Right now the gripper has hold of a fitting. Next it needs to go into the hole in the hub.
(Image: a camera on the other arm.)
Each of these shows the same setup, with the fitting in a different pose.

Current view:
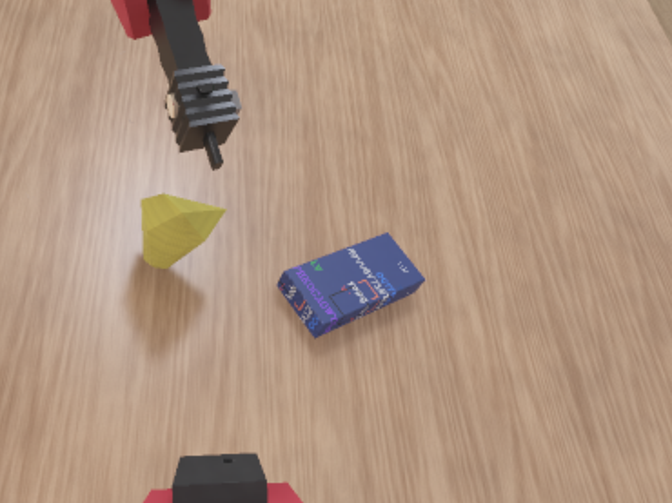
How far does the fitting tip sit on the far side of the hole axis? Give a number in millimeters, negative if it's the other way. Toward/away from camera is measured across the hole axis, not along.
-7.0
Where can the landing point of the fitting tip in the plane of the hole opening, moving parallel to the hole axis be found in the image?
(230, 468)

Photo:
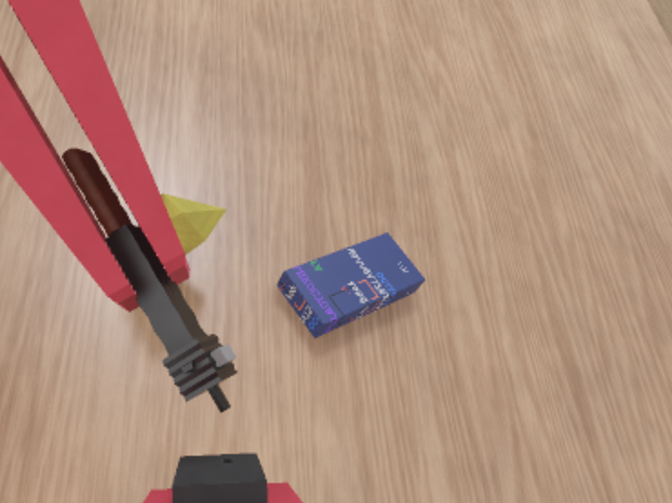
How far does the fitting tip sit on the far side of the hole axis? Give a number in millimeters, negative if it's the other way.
+1.3
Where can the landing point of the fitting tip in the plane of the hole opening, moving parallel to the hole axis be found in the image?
(228, 459)

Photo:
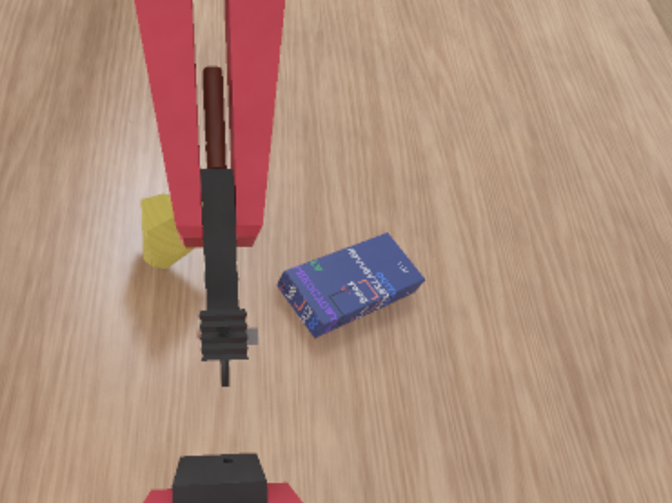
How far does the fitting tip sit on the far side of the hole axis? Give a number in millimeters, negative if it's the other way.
0.0
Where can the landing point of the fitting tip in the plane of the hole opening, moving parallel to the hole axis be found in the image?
(228, 460)

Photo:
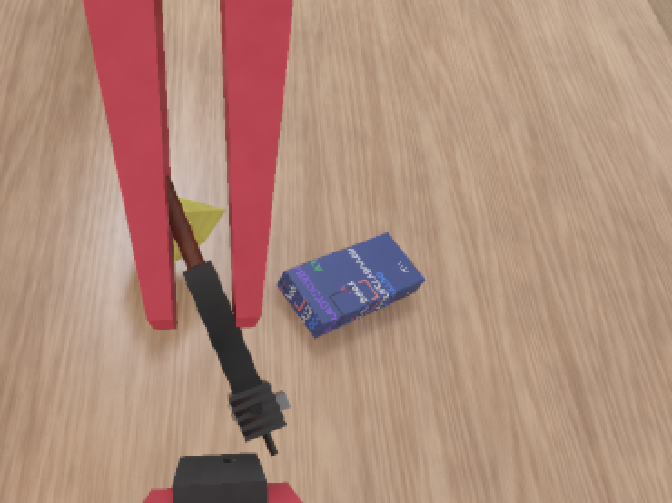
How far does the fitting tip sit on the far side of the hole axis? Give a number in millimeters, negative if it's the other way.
+2.6
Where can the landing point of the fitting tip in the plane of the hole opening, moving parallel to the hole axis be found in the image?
(274, 455)

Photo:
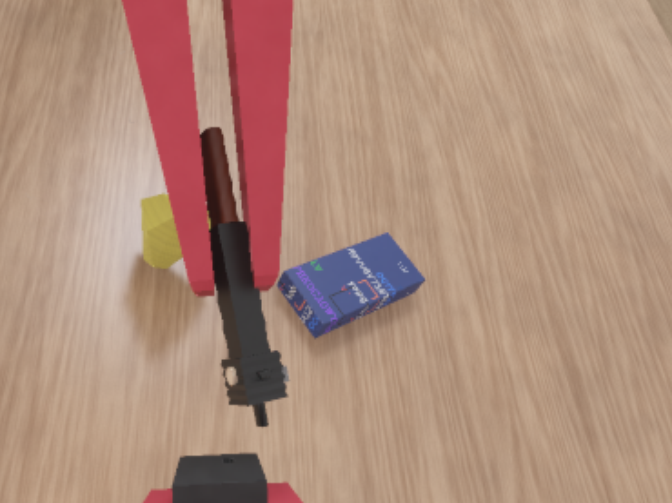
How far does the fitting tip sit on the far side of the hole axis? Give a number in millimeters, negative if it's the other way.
+3.3
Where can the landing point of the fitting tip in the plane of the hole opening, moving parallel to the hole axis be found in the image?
(263, 455)

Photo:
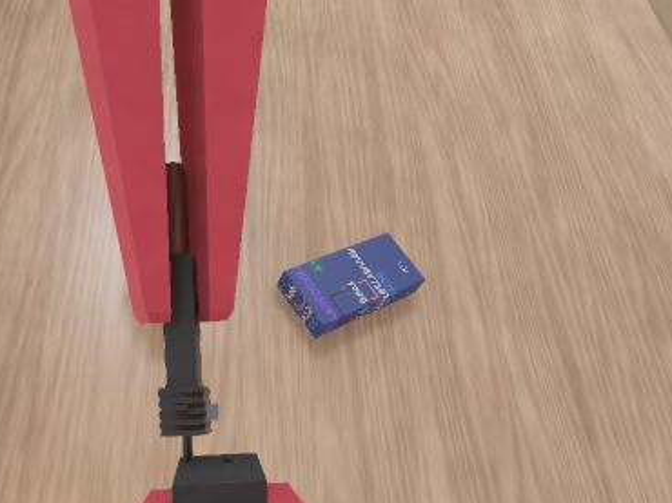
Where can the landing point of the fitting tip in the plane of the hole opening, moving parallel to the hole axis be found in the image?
(188, 462)

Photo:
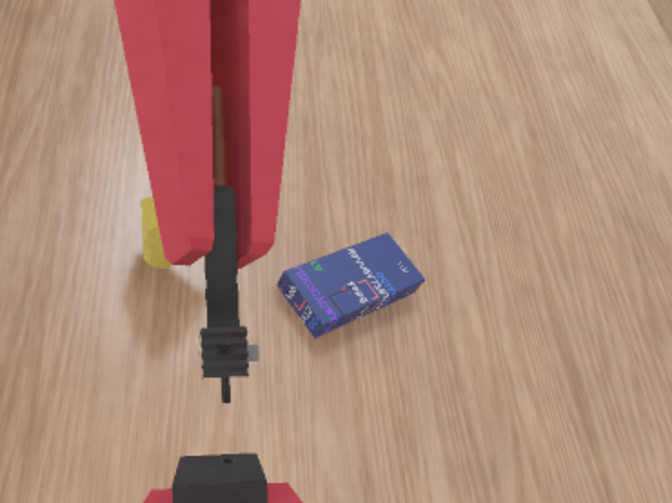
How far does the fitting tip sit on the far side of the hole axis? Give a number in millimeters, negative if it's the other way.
-0.1
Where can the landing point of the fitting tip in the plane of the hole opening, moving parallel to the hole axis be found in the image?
(228, 460)

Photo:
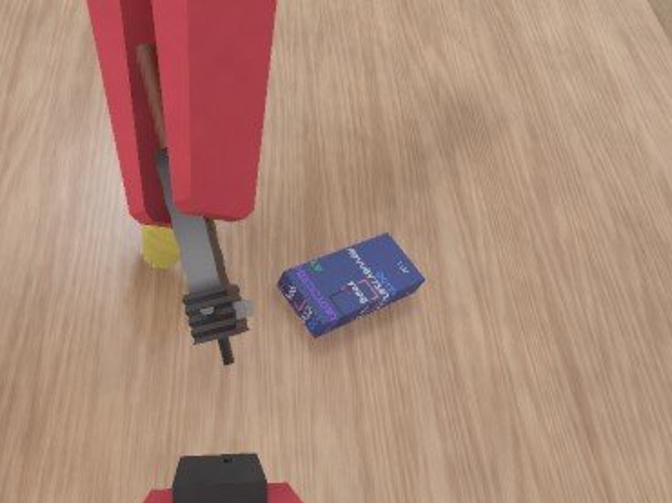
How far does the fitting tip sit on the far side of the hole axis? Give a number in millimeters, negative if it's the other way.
-0.5
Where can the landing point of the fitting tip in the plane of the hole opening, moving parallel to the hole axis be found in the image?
(233, 460)
